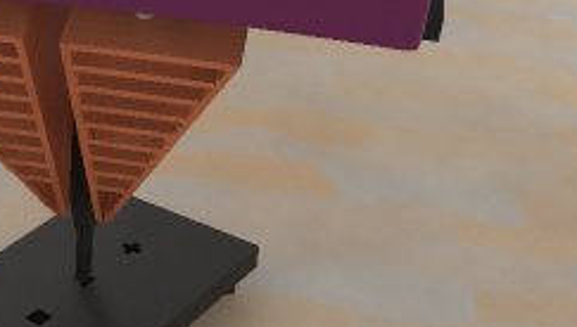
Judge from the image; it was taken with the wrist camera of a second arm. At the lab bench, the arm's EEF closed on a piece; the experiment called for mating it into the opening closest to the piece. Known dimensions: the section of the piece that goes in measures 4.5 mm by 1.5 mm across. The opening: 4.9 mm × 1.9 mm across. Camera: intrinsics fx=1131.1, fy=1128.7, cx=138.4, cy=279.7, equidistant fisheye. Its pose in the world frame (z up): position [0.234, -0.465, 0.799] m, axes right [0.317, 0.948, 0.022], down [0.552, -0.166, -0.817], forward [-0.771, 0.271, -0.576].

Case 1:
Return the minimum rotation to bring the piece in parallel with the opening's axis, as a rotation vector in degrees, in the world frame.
[2, -1, 0]
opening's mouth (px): [87, 281]
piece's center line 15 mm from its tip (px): [85, 222]
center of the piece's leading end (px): [83, 276]
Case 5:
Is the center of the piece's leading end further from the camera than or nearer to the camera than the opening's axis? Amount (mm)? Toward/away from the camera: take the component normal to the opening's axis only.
further, 1.0 mm
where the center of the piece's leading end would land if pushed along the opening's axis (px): [83, 278]
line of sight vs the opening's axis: 55°
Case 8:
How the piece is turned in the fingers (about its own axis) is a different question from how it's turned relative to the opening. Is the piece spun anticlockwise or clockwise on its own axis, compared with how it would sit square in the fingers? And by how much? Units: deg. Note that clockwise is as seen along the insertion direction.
Can't tell exactly from this view: probably between 44° clockwise and 6° anticlockwise. A closer look or another angle would help.
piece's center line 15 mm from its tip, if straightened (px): [82, 222]
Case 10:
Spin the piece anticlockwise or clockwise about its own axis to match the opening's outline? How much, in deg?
Can't tell exactly from this view: somewhere between 26° clockwise and 24° anticlockwise. A closer look or another angle would help.
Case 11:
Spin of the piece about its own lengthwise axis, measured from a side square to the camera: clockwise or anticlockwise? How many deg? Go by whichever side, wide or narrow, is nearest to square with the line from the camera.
Hard to tell from this view: probably between 72° clockwise and 21° clockwise. I'd look again from closer, or from another side.
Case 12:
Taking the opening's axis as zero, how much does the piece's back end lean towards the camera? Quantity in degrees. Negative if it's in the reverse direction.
0
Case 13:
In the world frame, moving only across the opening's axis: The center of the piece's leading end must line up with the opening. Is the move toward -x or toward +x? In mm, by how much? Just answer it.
+x, 1.3 mm
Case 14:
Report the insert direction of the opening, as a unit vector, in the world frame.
[0.00, 0.00, -1.00]
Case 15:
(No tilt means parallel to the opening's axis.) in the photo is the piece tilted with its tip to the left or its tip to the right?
left
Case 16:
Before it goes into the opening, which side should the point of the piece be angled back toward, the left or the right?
It should be angled back toward the right.
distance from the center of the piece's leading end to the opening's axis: 1.4 mm
